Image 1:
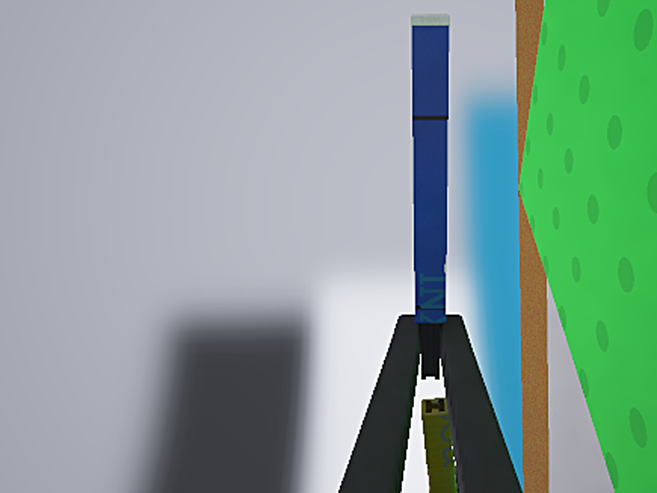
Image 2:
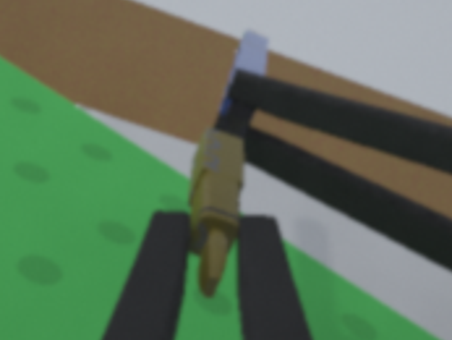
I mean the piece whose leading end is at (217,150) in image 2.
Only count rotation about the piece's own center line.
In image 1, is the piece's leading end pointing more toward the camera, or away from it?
Toward

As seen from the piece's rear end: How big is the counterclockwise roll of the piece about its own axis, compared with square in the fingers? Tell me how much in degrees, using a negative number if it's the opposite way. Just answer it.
-19

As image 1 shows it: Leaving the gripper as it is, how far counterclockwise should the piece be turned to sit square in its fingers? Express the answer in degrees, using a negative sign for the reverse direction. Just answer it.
-19

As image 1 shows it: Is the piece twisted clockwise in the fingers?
No
